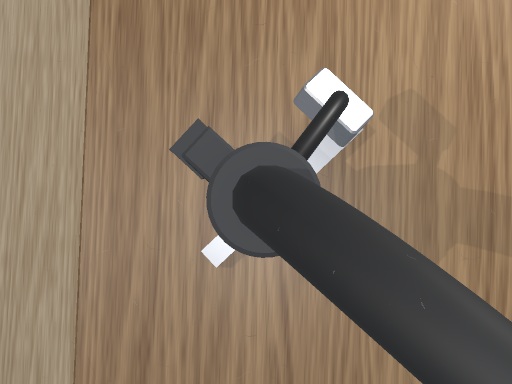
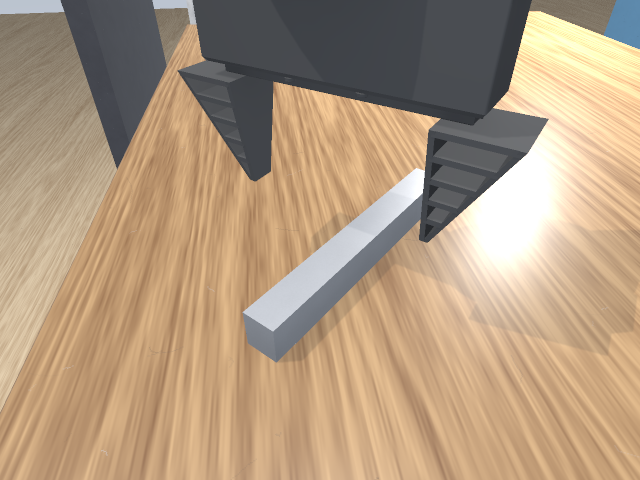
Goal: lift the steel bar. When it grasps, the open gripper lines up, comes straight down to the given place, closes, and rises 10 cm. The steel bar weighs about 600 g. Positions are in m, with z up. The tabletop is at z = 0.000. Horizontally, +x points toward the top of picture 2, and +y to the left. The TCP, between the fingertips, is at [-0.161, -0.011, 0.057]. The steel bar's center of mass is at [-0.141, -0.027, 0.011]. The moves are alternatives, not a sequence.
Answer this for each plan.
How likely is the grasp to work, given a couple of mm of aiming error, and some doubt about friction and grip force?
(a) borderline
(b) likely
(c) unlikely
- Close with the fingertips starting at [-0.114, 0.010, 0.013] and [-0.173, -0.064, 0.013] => b
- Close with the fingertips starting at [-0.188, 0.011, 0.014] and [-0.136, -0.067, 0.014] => c
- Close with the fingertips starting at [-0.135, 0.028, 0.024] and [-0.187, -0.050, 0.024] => a
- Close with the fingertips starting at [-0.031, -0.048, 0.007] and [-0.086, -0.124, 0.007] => c
